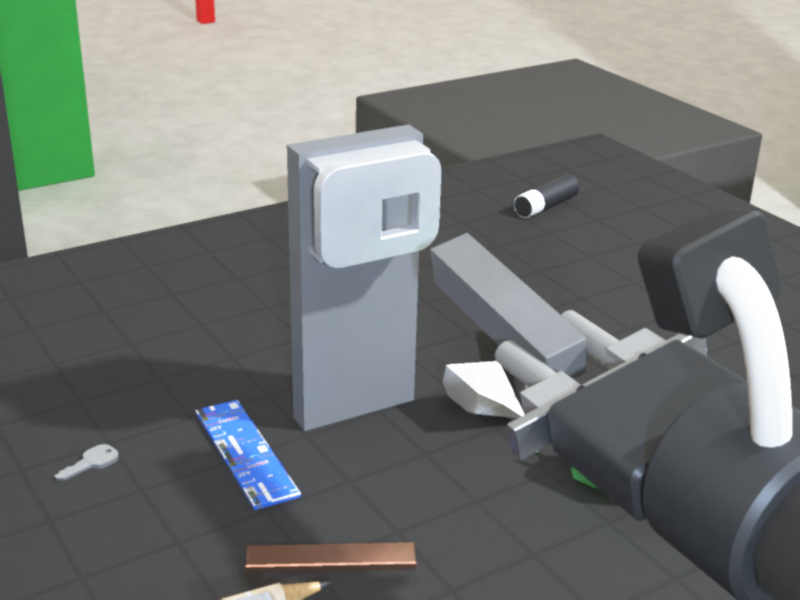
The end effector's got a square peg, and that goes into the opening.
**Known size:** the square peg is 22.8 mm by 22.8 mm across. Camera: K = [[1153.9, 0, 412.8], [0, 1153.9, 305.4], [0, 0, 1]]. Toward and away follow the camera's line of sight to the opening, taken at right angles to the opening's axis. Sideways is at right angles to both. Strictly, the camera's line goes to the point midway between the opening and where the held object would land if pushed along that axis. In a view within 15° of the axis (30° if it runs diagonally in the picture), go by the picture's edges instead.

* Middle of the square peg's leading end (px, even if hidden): (450, 257)
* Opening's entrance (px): (400, 215)
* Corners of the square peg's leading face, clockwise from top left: (431, 248), (465, 233), (468, 265), (435, 280)
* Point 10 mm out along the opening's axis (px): (409, 222)
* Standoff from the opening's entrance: 54 mm
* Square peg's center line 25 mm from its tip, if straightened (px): (474, 276)
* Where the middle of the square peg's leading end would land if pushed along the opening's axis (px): (401, 219)
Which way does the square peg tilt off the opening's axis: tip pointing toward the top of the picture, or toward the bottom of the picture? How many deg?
3 degrees up
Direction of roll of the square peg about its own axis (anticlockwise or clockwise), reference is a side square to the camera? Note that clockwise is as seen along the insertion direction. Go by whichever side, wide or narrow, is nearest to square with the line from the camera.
Clockwise
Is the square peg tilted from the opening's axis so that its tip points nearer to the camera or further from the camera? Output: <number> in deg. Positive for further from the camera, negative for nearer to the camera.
-5
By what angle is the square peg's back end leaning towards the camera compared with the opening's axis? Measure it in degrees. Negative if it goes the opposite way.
-5
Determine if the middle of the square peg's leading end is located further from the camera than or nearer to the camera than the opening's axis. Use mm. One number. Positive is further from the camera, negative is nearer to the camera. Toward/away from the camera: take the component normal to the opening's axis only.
2
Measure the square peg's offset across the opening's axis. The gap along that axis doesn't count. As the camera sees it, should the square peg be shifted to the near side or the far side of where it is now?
the near side
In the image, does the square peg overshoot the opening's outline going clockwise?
No.
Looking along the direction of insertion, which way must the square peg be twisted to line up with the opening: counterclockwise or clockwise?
clockwise
